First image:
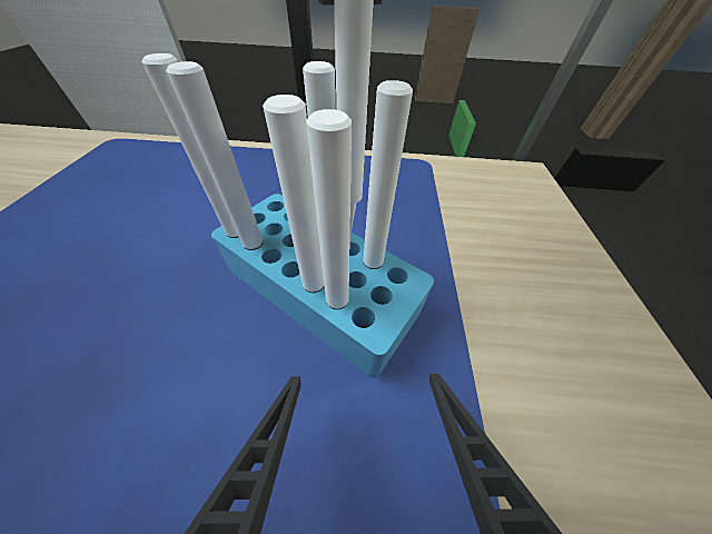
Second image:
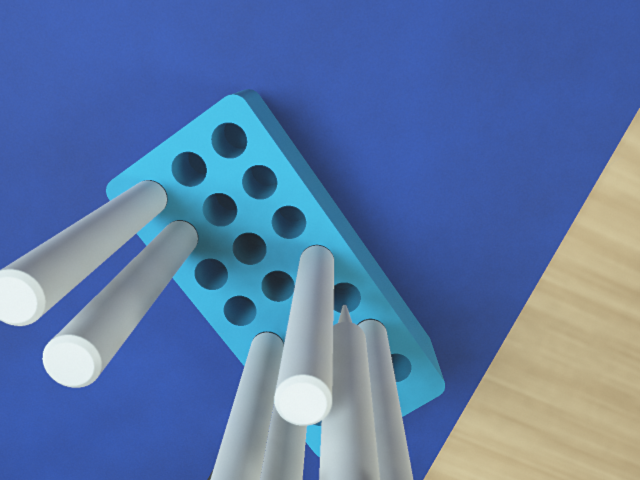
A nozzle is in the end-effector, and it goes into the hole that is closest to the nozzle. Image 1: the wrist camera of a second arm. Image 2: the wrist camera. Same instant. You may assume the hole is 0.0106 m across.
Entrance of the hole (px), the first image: [350, 248]
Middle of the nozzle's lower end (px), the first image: [349, 231]
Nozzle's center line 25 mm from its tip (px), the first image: [350, 190]
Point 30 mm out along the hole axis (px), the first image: [351, 204]
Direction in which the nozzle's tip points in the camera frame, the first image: [-0.03, 0.63, 0.77]
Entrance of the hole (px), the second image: [344, 297]
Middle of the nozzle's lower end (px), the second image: [344, 306]
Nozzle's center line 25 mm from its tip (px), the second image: [345, 345]
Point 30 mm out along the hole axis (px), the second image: [345, 341]
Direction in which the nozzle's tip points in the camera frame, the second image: [0.01, -0.30, 0.96]
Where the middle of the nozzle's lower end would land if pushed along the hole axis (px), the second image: [344, 292]
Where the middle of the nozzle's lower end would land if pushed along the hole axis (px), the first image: [349, 246]
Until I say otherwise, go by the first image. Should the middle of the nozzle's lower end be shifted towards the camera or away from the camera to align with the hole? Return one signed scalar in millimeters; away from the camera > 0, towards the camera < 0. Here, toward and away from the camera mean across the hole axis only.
-1.7
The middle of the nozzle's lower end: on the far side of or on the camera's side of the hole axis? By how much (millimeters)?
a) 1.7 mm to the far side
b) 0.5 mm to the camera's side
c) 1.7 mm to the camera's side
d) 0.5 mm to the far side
a
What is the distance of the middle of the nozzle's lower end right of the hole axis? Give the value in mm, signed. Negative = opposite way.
-0.6
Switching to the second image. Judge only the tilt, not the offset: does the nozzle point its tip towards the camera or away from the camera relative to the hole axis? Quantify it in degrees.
0.0 deg
